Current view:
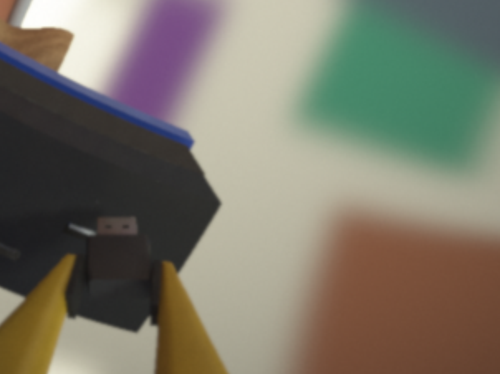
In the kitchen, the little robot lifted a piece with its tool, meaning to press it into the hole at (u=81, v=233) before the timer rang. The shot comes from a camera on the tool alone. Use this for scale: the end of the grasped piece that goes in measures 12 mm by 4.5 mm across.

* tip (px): (116, 222)
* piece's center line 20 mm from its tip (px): (118, 260)
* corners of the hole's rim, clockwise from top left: (67, 221), (101, 234), (94, 244), (61, 231)
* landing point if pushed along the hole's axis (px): (113, 205)
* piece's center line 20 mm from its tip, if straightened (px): (121, 254)

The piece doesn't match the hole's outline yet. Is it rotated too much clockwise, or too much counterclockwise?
It's rotated too much counterclockwise.

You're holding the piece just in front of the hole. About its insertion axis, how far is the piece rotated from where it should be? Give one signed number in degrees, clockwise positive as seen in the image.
-26.5°

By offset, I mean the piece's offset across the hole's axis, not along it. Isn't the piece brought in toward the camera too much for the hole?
Yes

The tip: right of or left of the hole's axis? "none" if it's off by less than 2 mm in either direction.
right

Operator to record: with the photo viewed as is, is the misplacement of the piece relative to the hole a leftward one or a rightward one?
Rightward

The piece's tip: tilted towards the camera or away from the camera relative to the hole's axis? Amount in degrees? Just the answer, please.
6.1° towards

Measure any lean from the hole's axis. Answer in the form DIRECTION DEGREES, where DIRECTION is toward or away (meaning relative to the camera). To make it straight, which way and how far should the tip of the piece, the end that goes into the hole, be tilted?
away 6.1
